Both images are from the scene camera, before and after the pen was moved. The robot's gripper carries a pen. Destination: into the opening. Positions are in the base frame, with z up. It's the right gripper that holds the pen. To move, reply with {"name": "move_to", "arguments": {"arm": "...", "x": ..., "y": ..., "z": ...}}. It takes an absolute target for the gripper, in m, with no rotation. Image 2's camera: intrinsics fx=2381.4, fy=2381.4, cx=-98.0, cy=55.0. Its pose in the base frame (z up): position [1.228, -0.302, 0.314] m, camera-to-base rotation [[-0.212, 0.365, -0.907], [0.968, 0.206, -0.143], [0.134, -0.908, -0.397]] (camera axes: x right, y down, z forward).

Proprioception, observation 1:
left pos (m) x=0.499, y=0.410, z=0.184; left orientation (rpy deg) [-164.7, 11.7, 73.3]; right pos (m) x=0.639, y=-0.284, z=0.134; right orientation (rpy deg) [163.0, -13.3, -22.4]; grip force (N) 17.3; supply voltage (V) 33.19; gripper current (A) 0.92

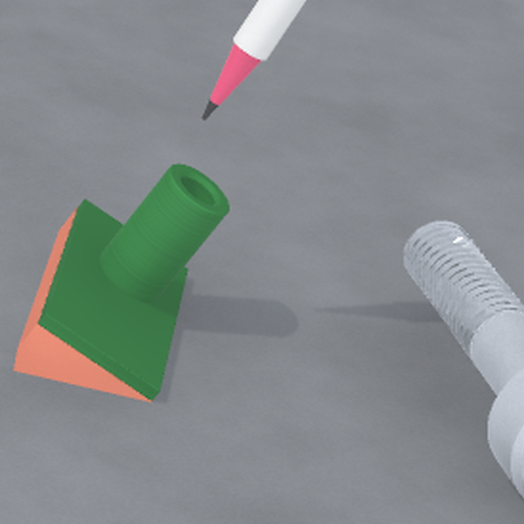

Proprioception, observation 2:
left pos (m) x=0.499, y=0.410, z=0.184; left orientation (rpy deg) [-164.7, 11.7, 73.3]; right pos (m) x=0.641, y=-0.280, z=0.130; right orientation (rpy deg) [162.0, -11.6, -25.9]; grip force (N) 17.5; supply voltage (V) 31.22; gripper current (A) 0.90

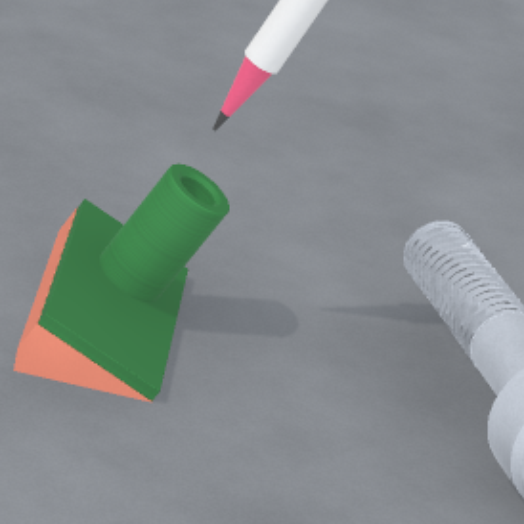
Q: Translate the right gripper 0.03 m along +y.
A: {"name": "move_to", "arguments": {"arm": "right", "x": 0.641, "y": -0.250, "z": 0.130}}
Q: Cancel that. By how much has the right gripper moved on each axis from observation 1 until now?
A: x=0.002, y=0.004, z=-0.004
